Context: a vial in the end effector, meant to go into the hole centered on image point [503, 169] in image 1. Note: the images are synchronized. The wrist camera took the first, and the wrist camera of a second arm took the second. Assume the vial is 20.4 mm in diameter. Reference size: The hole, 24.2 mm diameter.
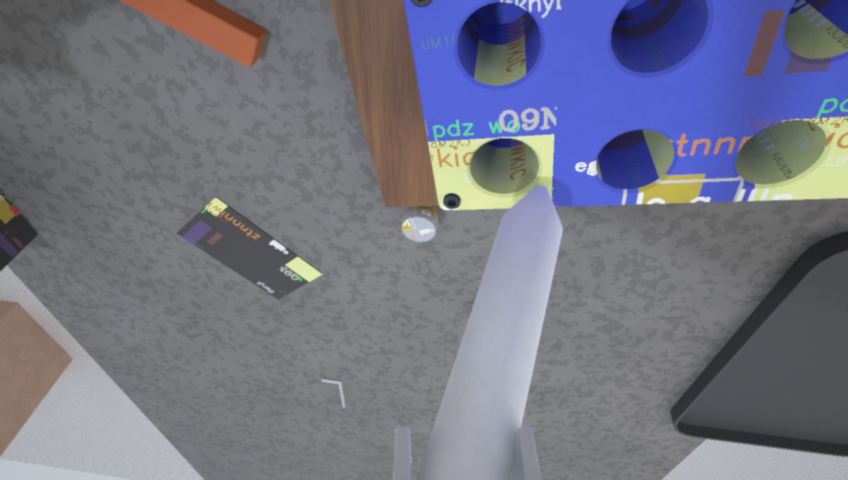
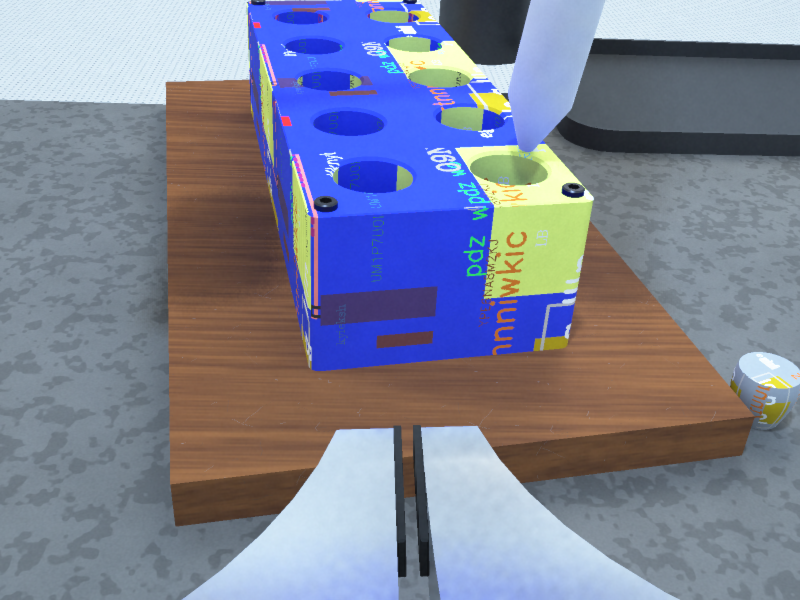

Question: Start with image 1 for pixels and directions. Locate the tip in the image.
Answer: (541, 191)

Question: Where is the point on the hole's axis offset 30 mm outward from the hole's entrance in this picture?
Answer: (502, 227)

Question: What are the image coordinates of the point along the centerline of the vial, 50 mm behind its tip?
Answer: (510, 302)

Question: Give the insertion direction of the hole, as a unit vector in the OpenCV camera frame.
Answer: [0.13, -0.71, 0.70]

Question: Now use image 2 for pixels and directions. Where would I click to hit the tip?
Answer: (526, 147)

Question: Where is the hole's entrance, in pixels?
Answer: (509, 167)

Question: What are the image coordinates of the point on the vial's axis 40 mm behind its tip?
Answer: (558, 34)

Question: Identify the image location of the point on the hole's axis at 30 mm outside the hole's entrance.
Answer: (520, 72)

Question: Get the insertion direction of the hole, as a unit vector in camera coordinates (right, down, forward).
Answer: [-0.05, 0.84, 0.54]

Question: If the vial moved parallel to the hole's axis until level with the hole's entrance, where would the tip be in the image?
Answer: (525, 149)

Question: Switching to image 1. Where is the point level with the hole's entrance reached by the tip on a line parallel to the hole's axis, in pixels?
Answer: (540, 189)

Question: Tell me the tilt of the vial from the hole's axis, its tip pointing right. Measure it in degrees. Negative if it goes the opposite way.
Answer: +12

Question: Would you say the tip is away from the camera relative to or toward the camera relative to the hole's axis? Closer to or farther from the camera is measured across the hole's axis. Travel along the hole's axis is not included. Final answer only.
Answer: Away

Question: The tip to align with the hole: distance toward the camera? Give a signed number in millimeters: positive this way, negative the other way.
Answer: +10

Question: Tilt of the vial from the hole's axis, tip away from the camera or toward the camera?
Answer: Toward
